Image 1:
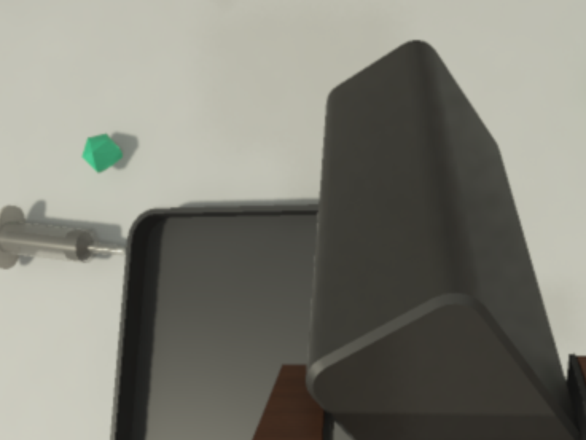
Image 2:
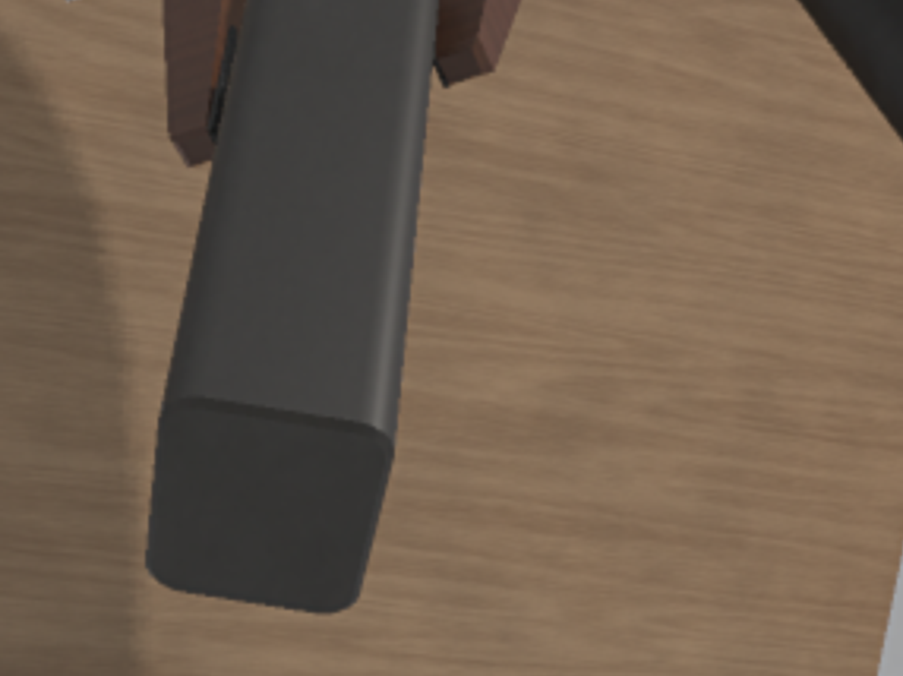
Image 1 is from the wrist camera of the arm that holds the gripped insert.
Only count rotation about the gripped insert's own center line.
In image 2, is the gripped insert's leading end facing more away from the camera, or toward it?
Toward

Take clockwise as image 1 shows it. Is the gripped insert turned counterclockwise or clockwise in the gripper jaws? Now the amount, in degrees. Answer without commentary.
Counterclockwise, 32.0 deg

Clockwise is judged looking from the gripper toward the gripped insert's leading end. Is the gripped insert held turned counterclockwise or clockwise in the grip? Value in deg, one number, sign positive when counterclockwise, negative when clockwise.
32.0

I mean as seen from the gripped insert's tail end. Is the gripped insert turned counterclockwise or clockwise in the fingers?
Counterclockwise
